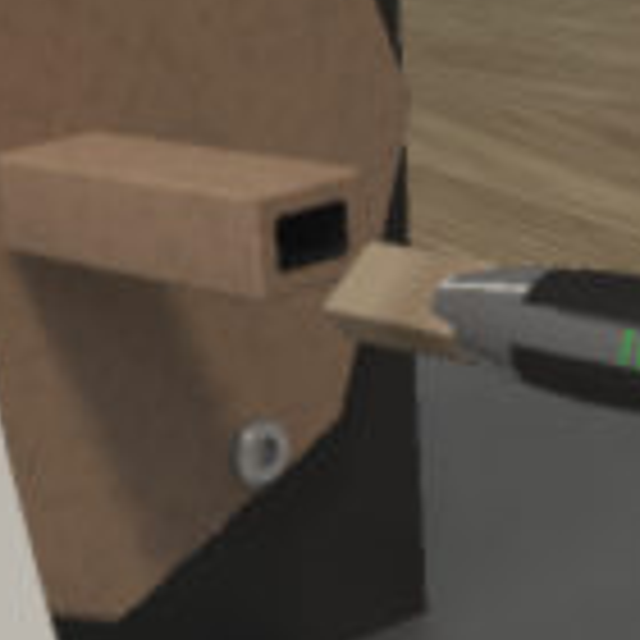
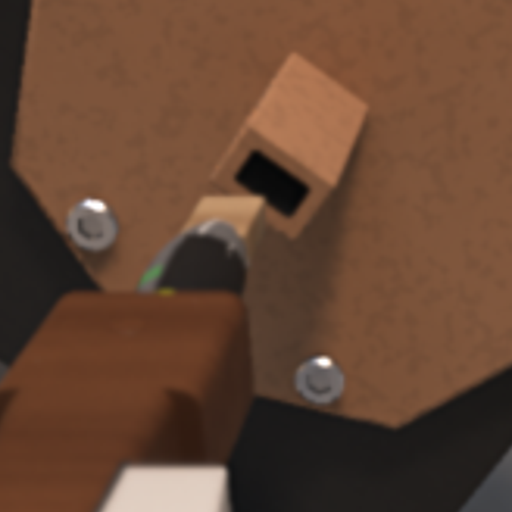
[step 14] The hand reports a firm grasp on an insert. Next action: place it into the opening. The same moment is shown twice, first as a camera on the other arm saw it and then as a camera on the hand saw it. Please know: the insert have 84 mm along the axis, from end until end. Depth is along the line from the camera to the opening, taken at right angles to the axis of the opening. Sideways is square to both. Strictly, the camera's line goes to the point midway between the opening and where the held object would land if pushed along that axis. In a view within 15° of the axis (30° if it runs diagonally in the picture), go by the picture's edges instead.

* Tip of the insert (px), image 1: (357, 289)
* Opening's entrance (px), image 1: (312, 236)
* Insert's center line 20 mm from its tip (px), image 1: (571, 331)
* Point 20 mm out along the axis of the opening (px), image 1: (516, 272)
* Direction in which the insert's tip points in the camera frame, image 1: [-0.61, -0.19, 0.77]
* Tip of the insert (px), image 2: (234, 213)
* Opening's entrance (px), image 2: (272, 184)
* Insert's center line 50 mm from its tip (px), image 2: (128, 402)
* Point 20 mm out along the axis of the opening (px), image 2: (240, 244)
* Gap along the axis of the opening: 6.2 mm
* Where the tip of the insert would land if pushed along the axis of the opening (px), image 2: (244, 195)
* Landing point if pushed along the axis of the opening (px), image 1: (298, 277)

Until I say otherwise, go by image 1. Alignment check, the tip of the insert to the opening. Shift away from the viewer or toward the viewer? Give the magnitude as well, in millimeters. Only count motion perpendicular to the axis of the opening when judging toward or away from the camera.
Away, 0.6 mm

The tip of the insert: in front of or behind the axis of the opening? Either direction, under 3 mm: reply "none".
none

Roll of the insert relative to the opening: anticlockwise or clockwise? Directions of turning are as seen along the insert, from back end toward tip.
Anticlockwise

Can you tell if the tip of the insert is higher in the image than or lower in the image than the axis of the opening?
Lower

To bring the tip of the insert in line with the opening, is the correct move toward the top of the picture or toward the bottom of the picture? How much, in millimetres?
Up, 3.2 mm

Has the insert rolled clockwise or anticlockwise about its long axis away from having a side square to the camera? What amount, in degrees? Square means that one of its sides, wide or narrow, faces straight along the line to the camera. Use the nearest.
Clockwise, 32°
